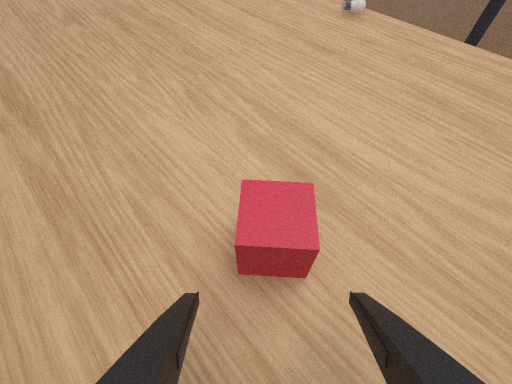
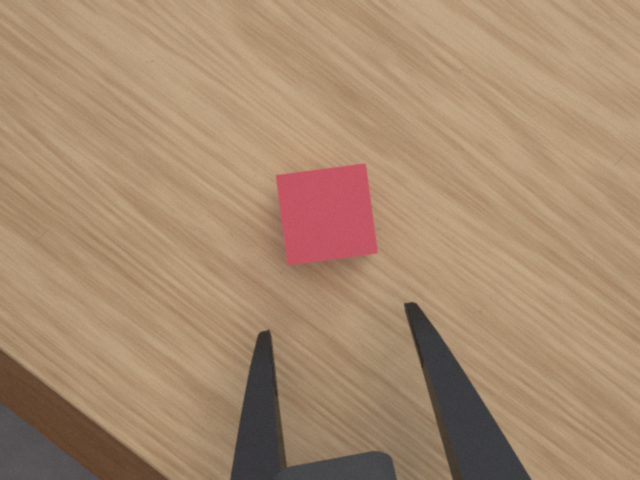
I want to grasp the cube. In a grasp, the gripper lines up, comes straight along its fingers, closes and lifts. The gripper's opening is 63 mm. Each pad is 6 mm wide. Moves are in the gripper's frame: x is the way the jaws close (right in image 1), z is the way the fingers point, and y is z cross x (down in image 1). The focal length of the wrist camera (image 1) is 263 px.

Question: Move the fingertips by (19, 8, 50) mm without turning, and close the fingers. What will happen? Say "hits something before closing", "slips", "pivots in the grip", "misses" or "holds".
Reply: hits something before closing
